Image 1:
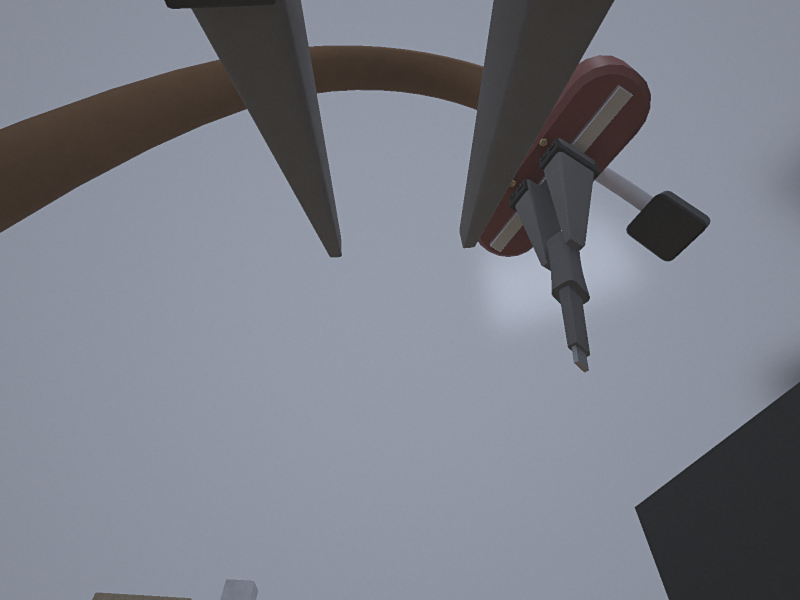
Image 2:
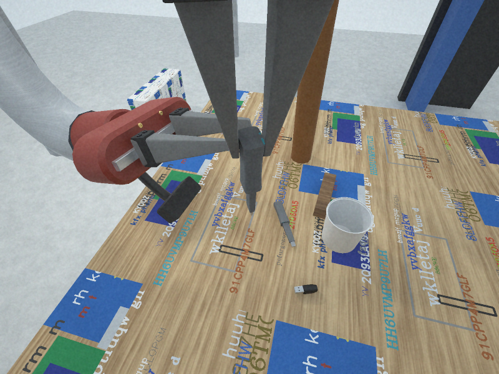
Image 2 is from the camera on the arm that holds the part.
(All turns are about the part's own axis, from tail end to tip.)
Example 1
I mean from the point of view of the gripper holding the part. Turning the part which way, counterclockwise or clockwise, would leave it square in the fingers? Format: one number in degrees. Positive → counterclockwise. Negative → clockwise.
-14
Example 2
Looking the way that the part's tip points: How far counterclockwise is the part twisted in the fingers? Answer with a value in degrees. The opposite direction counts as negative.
+14
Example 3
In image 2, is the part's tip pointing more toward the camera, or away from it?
Away
